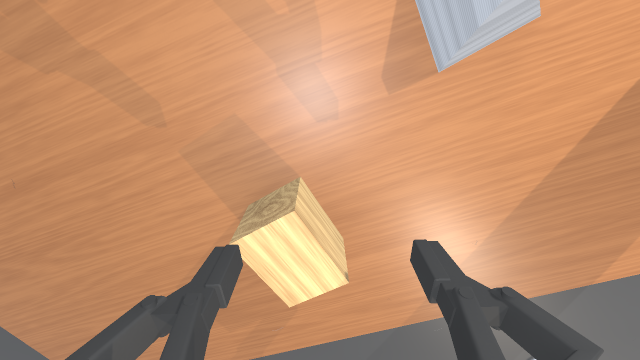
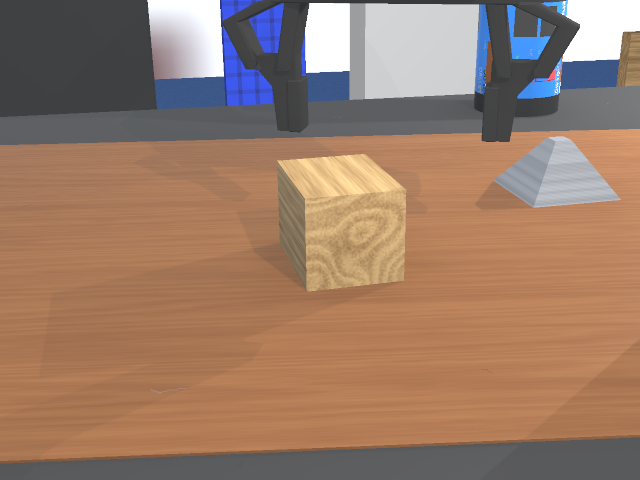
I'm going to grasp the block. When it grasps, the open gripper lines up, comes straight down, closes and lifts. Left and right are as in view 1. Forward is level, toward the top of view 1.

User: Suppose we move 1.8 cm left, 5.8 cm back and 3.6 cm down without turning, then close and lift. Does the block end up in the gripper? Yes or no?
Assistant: No
